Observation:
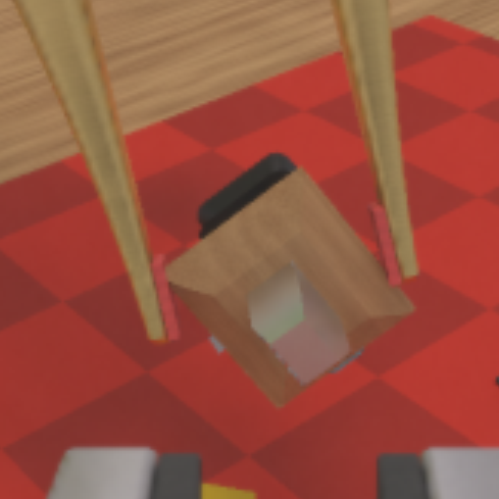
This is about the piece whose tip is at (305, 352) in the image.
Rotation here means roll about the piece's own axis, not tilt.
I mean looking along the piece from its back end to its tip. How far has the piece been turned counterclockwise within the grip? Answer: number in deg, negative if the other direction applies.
-25
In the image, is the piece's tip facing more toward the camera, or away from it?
Toward
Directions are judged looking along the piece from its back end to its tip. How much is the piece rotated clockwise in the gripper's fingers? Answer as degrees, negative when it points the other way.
25
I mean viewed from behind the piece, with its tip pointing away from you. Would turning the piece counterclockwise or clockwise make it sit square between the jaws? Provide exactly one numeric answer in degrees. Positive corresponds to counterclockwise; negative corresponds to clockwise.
25
